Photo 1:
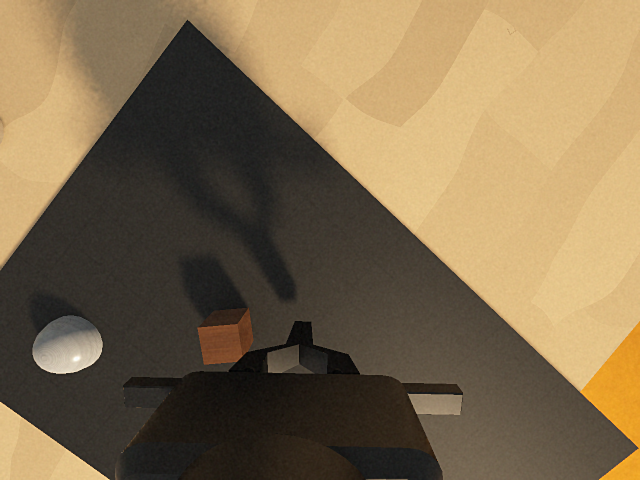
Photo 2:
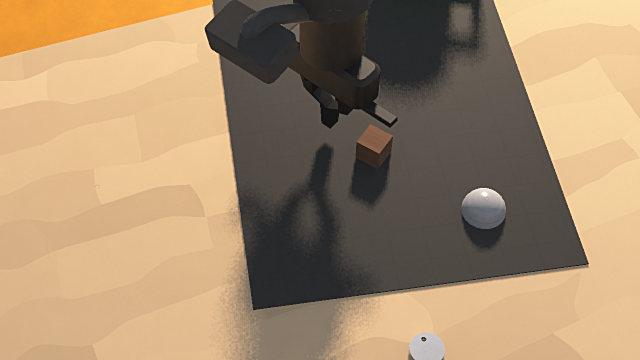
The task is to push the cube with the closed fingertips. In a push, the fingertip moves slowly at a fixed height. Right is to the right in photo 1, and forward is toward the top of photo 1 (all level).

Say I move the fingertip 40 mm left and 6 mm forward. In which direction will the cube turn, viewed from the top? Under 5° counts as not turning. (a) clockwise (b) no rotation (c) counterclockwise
c

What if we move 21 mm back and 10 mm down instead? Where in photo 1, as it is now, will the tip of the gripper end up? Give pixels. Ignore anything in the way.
[304, 351]
